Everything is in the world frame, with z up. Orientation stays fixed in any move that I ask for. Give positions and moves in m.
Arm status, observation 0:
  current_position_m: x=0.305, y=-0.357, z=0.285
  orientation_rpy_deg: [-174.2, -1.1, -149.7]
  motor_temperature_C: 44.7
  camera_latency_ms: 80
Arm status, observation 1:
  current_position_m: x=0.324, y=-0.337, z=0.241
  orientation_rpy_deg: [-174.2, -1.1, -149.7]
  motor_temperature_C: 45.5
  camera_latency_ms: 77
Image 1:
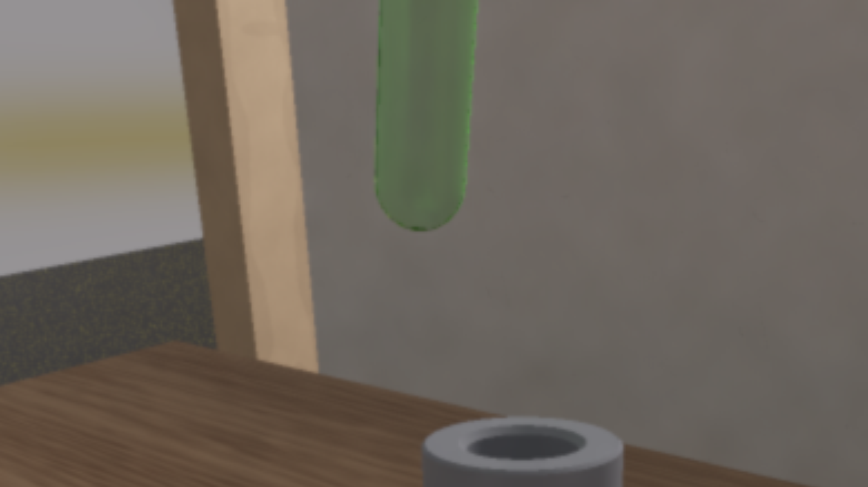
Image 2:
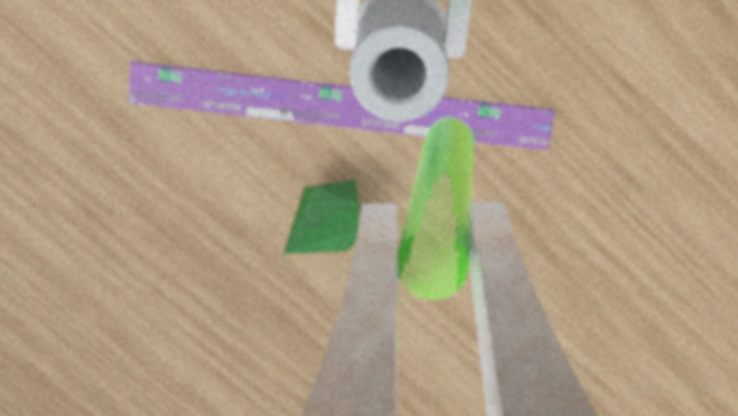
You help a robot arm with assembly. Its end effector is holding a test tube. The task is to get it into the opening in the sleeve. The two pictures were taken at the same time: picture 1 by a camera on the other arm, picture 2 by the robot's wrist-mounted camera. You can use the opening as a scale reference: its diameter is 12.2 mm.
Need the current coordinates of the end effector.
x=0.324, y=-0.337, z=0.241
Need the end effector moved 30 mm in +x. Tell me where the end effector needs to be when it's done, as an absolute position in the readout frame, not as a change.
x=0.354, y=-0.337, z=0.241
